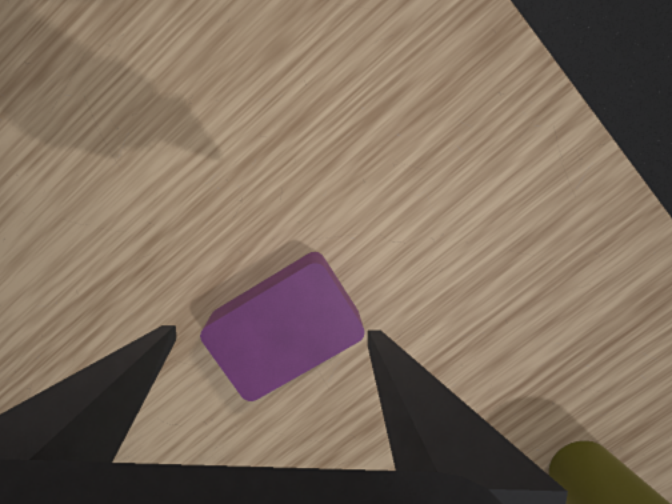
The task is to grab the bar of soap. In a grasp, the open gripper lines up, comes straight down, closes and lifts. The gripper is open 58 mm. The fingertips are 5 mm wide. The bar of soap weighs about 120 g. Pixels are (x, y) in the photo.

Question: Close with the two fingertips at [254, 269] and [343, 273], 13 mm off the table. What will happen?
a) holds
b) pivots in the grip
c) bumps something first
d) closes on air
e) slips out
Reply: e
